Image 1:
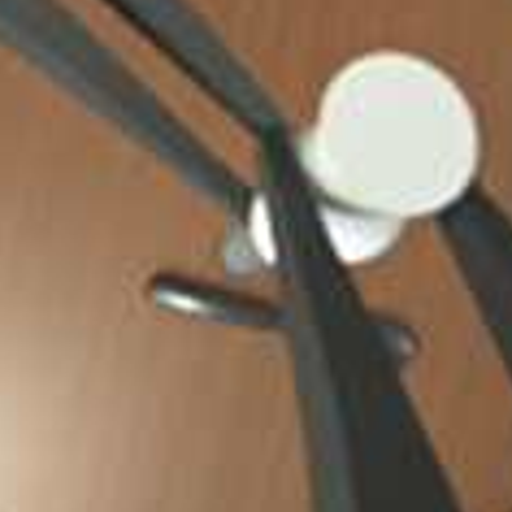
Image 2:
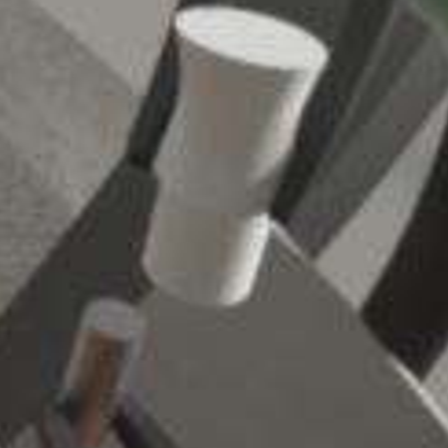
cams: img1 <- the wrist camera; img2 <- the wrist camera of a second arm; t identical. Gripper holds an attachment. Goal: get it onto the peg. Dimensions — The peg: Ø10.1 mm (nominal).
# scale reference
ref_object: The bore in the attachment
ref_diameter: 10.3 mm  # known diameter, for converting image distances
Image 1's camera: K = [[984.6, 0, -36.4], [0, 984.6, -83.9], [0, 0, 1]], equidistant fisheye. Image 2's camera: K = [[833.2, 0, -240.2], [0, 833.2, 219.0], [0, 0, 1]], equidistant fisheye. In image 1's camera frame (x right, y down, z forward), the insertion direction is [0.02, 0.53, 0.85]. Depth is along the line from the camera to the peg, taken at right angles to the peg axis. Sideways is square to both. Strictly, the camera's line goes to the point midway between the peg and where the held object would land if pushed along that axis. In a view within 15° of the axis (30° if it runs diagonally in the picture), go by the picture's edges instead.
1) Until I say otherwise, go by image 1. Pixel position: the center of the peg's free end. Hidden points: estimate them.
(329, 170)
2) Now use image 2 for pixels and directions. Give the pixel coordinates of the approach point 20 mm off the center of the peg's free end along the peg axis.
(145, 210)
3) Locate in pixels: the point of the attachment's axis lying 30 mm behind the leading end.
(239, 100)
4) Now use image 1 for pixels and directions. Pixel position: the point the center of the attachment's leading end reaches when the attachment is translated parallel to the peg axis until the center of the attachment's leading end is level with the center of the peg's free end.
(292, 233)
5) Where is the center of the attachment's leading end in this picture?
(305, 222)
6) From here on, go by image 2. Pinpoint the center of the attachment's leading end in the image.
(196, 272)
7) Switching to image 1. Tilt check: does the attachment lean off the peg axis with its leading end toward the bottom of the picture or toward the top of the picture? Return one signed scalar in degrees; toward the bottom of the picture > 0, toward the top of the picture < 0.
+2
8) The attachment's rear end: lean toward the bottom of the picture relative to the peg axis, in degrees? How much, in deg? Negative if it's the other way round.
-2
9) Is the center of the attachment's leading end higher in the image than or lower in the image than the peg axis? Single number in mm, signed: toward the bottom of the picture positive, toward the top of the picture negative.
+10.9
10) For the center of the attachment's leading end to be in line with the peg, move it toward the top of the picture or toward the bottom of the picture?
Up
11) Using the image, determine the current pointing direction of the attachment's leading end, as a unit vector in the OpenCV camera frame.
[-0.01, 0.56, 0.83]
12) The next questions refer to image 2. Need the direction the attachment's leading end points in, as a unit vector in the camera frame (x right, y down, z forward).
[0.06, 0.84, 0.54]
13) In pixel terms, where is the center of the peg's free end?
(115, 318)
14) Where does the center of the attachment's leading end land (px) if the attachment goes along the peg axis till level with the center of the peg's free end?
(184, 308)
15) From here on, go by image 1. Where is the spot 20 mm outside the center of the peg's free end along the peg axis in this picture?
(368, 132)
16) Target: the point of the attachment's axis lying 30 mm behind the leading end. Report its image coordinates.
(372, 159)
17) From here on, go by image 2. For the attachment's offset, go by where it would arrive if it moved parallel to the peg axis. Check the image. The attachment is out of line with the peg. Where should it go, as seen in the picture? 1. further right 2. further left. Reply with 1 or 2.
2
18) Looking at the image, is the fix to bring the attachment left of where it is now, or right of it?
The fix is to bring it left.
